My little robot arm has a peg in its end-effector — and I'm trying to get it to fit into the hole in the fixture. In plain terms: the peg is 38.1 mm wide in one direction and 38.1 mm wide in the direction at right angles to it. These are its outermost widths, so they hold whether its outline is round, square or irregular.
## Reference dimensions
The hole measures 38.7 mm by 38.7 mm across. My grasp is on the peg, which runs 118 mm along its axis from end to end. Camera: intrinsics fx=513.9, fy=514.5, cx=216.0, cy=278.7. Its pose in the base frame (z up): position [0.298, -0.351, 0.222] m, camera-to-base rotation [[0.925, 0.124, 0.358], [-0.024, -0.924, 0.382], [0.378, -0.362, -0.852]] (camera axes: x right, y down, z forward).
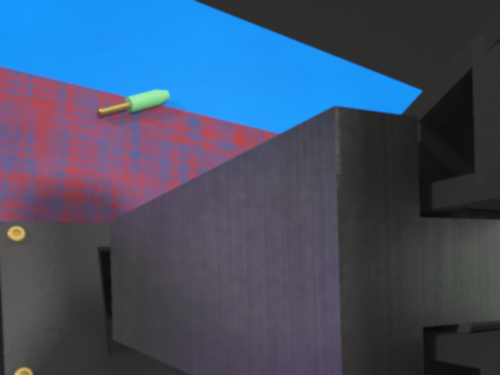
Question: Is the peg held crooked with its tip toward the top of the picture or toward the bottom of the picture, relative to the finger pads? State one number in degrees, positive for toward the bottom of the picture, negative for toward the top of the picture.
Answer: 0

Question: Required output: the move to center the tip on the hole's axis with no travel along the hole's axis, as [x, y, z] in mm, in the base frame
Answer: [2.0, 0.5, 0.0]

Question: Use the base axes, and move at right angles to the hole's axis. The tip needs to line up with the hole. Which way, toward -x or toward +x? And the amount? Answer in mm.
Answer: +x, 2.0 mm

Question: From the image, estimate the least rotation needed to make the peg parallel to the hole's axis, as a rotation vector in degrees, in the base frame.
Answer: [-21, -3, 0]

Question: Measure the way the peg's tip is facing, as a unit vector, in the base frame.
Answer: [-0.05, 0.35, -0.94]

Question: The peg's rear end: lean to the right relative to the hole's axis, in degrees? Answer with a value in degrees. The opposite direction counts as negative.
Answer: 3

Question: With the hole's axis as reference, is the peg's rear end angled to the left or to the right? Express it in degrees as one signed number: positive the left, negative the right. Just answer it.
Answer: -3

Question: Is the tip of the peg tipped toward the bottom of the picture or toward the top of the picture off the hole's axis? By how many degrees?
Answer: Up, 20 deg

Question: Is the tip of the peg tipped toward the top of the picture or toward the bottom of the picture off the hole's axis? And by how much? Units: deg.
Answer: Up, 20 deg
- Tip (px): (167, 279)
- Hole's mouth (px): (157, 296)
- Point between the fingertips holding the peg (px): (338, 274)
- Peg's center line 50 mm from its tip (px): (231, 277)
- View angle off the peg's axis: 18 deg
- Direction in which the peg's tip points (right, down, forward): [-0.41, 0.01, 0.91]
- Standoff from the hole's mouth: 18.7 mm
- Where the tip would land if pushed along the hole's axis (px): (152, 297)
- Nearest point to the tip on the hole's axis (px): (173, 278)
